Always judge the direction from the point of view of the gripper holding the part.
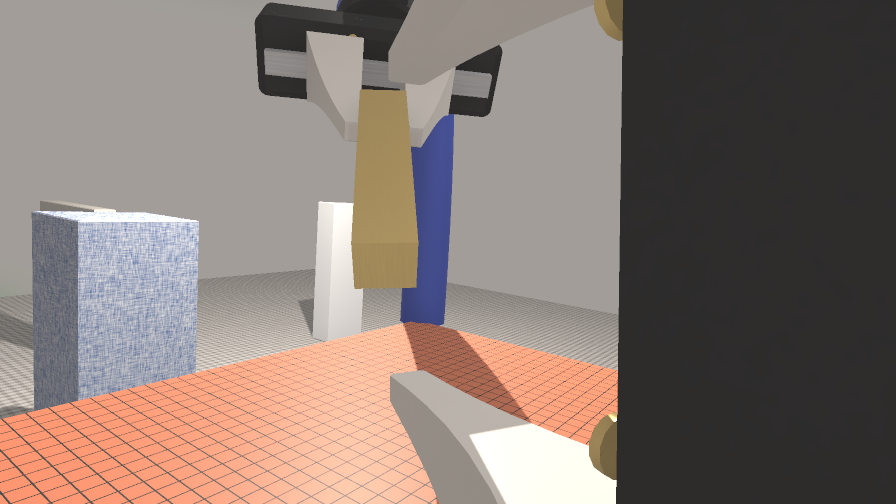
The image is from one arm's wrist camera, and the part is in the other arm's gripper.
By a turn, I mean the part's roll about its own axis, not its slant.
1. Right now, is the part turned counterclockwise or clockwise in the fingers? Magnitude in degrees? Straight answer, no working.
clockwise, 5°

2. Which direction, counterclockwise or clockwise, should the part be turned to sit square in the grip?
counterclockwise
